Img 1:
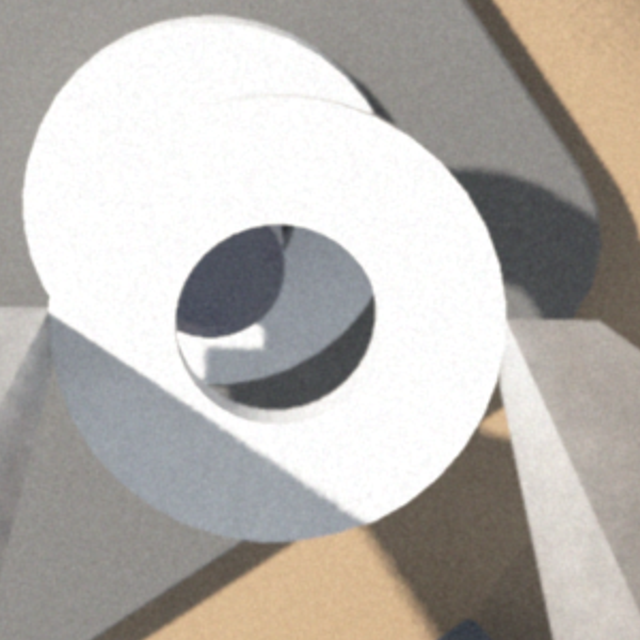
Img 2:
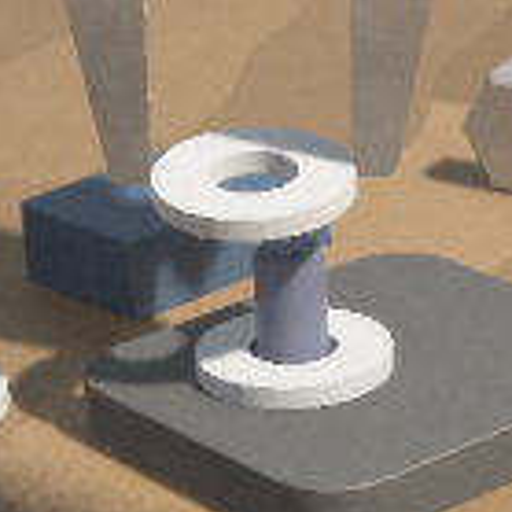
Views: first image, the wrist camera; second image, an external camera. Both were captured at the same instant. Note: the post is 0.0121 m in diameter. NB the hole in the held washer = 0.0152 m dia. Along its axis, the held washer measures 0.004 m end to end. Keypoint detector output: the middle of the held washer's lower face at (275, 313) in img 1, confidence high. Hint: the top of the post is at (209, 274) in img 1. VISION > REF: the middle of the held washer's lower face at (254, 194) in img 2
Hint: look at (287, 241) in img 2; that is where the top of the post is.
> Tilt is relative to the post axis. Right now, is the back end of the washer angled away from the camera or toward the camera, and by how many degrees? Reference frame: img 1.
Toward the camera, 6 degrees

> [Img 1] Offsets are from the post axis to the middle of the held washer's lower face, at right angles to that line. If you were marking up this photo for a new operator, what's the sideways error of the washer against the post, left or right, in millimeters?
Right, 5.0 mm

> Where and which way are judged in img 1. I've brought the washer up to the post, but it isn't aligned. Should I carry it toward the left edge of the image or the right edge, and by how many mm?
The left edge, 5.0 mm

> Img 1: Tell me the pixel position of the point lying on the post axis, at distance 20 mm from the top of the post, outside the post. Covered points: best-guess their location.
(207, 362)

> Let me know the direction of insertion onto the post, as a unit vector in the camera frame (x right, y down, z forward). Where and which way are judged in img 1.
[-0.02, -0.32, 0.95]

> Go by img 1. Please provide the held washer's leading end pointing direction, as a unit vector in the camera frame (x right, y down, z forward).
[-0.02, -0.21, 0.98]

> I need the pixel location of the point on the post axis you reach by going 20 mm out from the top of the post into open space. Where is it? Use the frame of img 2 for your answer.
(281, 127)

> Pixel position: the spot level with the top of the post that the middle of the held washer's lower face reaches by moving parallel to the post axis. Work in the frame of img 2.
(257, 243)

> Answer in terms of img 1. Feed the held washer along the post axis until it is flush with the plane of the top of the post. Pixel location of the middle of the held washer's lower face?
(273, 277)

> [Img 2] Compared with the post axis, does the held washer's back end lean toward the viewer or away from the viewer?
Toward

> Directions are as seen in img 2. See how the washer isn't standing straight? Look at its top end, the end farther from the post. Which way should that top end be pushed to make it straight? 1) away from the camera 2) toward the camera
1
